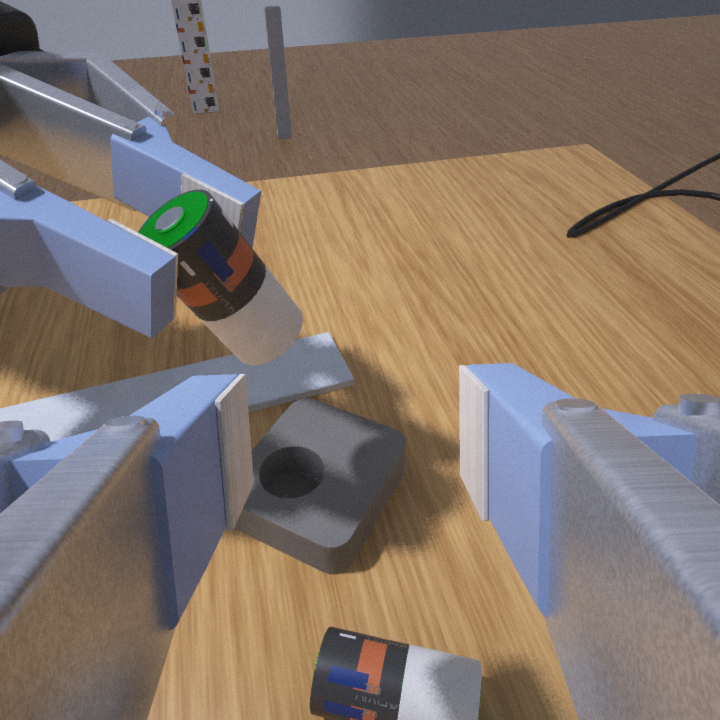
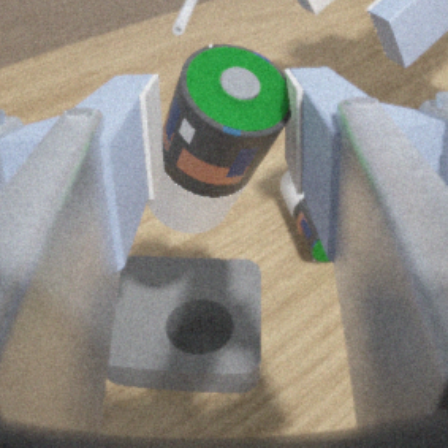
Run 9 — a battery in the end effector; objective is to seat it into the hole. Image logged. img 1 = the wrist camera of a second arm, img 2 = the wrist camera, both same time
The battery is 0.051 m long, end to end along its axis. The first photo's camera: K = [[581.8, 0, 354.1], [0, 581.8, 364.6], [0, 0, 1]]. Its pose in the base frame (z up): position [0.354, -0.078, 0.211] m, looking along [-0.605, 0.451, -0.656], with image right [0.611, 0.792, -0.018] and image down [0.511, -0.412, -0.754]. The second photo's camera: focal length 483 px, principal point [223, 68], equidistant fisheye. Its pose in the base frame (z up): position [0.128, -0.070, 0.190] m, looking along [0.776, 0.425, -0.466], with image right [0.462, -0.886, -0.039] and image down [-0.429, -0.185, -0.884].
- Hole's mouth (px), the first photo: [291, 471]
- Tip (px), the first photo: [269, 333]
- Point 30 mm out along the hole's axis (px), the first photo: [284, 421]
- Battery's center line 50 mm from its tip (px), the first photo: [171, 221]
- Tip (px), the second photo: [187, 193]
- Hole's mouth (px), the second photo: [199, 325]
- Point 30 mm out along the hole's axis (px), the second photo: [193, 282]
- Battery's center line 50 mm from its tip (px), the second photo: [239, 86]
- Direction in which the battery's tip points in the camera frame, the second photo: [-0.28, 0.66, 0.70]
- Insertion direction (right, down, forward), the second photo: [0.04, 0.88, 0.47]
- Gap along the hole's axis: 74 mm
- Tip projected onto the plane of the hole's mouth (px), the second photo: [204, 325]
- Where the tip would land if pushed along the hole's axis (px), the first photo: [289, 474]
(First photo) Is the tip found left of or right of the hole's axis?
Left
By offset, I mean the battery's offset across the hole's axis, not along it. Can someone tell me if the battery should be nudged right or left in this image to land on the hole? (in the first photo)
It should be nudged right.
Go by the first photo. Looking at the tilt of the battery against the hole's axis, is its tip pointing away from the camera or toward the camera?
Away
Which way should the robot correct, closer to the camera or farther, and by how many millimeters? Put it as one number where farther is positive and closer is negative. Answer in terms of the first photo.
+2 mm
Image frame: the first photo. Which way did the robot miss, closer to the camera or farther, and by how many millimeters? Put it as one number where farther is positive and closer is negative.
-2 mm
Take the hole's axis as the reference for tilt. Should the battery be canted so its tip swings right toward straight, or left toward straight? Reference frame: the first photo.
Left
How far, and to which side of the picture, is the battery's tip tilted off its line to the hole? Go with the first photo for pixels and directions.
26° to the right
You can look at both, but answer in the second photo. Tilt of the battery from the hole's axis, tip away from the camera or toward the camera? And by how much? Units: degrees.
Away, 21°
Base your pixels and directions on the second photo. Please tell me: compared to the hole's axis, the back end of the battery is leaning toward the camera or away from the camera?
Toward
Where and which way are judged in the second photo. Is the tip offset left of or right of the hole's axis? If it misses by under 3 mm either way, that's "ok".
ok
